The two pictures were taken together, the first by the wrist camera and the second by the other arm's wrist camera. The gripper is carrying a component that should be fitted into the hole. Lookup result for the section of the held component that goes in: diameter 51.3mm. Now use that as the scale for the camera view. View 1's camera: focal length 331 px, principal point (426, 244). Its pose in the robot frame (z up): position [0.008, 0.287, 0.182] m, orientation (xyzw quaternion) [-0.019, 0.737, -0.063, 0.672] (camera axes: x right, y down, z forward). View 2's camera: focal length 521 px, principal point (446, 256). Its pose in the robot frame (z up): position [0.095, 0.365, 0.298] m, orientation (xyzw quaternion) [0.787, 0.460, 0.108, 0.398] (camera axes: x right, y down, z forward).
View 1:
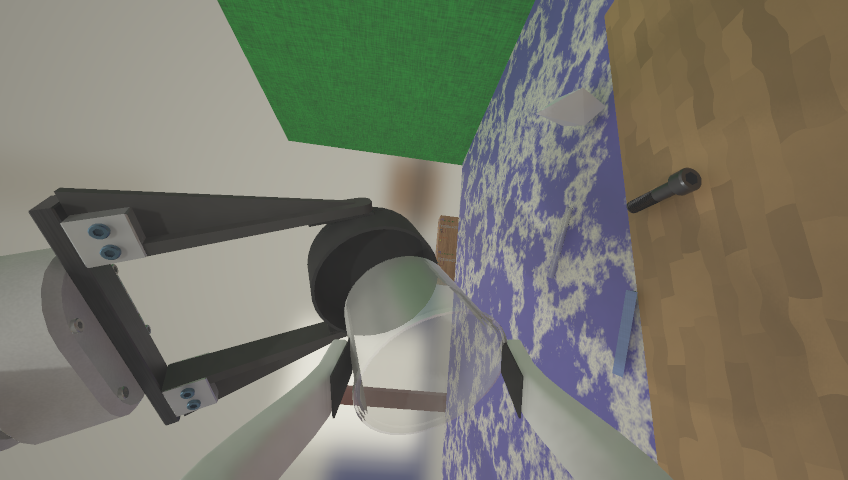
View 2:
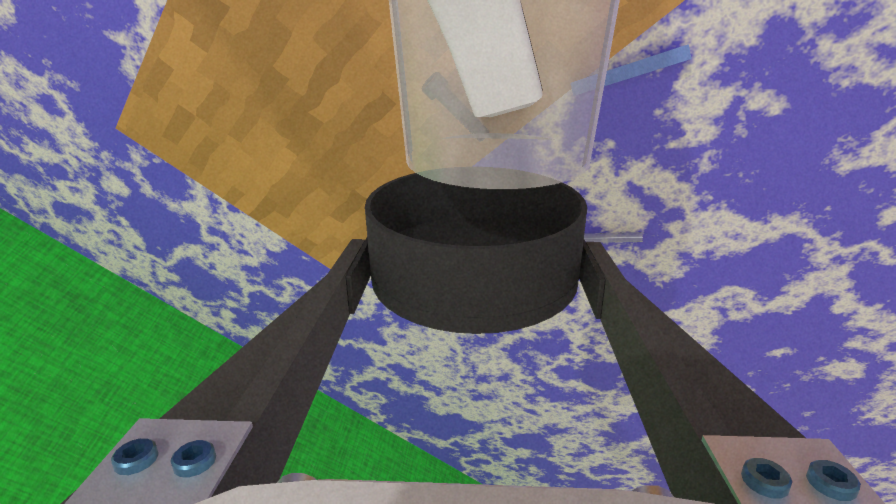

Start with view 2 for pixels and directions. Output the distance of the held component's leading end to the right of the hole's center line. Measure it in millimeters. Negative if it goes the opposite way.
5.9
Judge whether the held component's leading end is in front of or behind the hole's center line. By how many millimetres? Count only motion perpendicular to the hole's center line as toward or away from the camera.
Behind, 7.3 mm
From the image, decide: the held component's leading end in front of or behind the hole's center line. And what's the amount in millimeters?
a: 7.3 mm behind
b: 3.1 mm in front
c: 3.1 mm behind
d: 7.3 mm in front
a
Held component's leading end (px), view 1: (400, 304)
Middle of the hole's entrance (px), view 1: (378, 285)
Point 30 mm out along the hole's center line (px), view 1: (396, 326)
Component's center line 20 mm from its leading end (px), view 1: (414, 332)
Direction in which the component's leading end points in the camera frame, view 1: [-0.36, -0.45, 0.81]
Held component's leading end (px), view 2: (496, 158)
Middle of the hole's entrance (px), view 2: (474, 200)
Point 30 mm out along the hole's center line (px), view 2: (476, 89)
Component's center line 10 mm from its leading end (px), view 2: (498, 122)
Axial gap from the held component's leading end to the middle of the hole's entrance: 9.9 mm
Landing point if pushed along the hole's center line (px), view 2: (495, 191)
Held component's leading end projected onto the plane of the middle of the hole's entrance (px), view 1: (394, 292)
